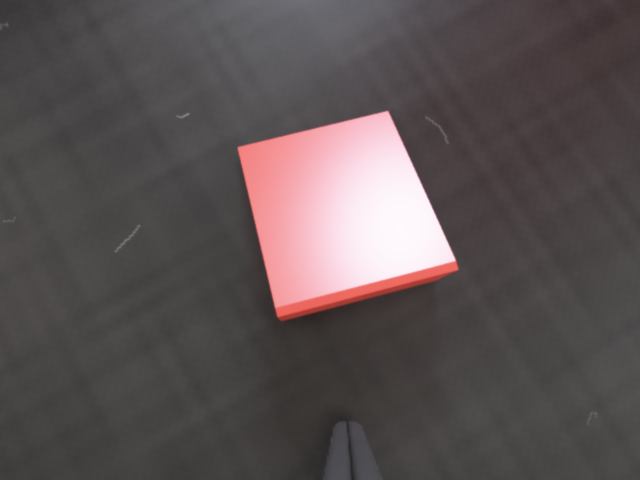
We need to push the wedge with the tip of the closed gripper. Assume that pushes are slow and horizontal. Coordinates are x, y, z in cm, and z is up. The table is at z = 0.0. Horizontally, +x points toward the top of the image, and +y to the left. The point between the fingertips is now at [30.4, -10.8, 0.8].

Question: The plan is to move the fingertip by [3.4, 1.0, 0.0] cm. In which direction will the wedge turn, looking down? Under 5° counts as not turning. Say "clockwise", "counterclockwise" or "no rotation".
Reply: clockwise
